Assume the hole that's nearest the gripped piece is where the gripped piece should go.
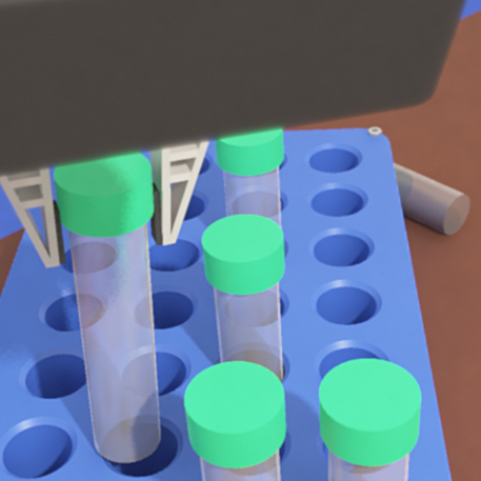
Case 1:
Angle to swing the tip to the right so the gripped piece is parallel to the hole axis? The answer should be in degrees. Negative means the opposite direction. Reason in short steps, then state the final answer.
Tip at (127, 440)
50 mm back along its center line: (114, 299)
If it were straight, that would be at (102, 302)
The difference has a component of 12.8 px to the right
At about 4.03 px/mm, that's 12.8 / 4.03 = 3.2 mm
Its top leans asin(3.2 / 50) = 4° that way, so its tip points to the left
Final answer: 4
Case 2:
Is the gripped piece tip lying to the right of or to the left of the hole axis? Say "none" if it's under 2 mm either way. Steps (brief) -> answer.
Tip at (127, 440), hole at (142, 445)
Gap along the axis ≈ 0.7 mm
Pushed straight in, it lands at (128, 441)
Its miss has a component of 13.4 px to the left
Scale that way ≈ 3.61 px/mm
Offset = 13.4 / 3.61 = 3.7 mm
Final answer: Left
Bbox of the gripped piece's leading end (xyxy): [97, 418, 157, 462]
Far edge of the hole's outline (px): (137, 420)
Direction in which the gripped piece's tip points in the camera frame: [0.00, 0.83, 0.56]
